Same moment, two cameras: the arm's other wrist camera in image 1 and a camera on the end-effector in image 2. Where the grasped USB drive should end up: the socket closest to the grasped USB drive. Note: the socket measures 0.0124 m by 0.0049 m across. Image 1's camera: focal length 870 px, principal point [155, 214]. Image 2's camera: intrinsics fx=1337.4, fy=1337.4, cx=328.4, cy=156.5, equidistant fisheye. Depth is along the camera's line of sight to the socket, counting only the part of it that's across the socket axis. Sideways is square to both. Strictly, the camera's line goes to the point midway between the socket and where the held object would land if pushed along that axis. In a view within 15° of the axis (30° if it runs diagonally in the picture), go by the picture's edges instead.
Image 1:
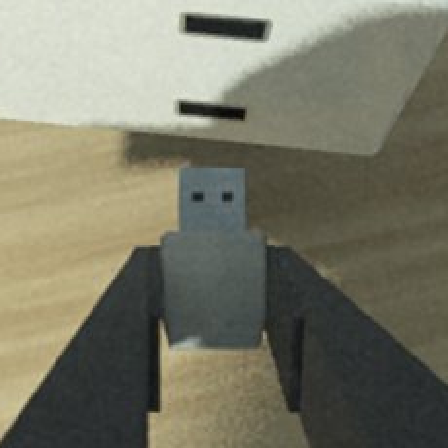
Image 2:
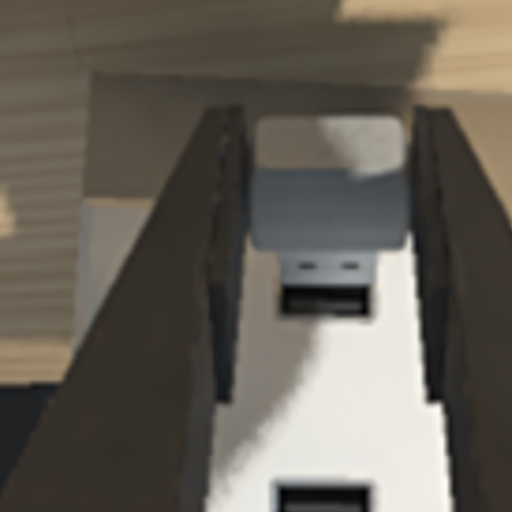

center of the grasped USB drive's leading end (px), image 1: [211, 169]
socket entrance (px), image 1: [212, 111]
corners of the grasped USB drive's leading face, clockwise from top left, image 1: [178, 165], [246, 165], [243, 172], [177, 172]
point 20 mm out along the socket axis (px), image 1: [202, 211]
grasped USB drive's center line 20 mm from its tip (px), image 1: [213, 279]
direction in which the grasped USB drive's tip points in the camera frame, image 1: [0.00, -0.97, 0.23]
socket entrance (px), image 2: [325, 298]
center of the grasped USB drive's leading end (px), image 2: [328, 268]
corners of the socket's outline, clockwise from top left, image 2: [279, 279], [371, 282], [371, 318], [278, 314]
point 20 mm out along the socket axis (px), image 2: [343, 256]
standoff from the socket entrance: 11.3 mm
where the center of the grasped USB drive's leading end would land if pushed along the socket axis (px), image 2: [319, 291]
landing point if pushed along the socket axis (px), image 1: [216, 114]
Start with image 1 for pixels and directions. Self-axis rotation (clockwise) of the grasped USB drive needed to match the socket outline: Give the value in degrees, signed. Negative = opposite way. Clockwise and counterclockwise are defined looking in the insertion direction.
0
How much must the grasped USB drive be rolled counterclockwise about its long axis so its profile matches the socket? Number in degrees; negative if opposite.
0
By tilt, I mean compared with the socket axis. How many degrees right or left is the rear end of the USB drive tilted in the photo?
6° right.
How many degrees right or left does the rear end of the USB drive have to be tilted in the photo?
6° left.
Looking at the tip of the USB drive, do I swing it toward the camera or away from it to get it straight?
Away
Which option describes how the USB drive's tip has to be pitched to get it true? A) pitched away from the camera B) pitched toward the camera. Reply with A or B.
A
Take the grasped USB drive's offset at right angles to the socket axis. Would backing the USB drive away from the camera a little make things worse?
Yes
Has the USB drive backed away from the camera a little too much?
Yes
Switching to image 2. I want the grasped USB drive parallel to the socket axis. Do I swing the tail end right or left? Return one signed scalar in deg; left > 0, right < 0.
-9
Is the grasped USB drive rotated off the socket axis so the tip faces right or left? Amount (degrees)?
right, 9°
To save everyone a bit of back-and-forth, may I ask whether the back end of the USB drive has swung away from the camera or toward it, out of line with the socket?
Away
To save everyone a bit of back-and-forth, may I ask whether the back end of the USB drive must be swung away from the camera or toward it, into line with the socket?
Toward
